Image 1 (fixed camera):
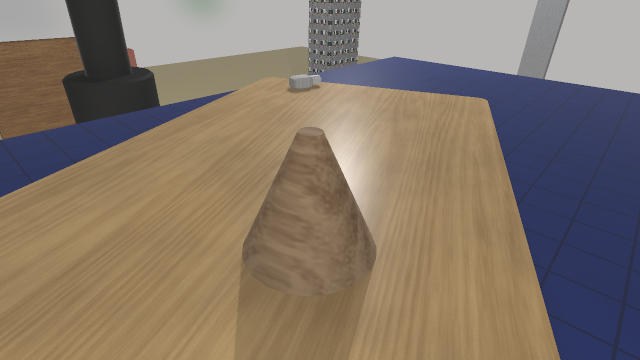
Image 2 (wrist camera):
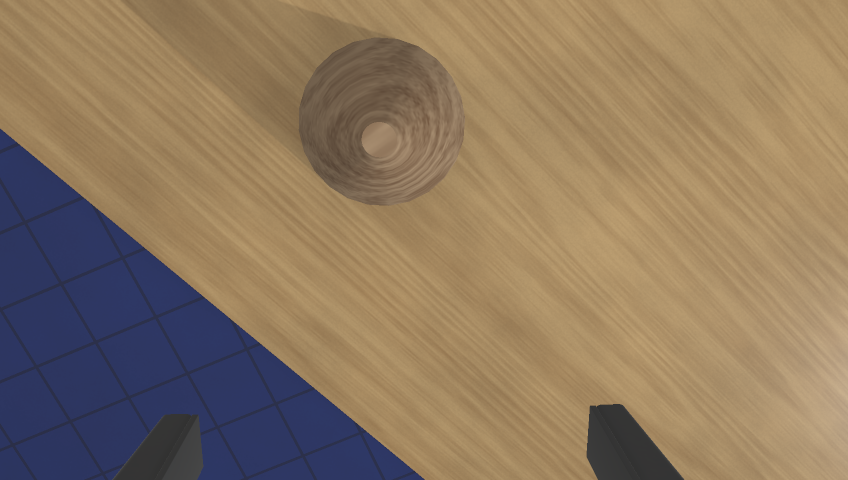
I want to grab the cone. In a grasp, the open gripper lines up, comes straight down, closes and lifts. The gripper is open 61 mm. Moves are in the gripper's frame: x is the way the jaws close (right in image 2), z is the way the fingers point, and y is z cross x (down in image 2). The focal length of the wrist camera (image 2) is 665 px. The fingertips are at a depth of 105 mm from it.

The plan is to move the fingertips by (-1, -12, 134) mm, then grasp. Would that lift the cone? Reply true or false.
false

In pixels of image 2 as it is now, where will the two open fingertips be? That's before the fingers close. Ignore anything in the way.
(302, 199) and (477, 197)

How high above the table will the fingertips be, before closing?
31 mm

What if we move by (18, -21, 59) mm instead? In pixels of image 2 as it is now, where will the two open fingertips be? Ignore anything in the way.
(341, 224) and (597, 221)
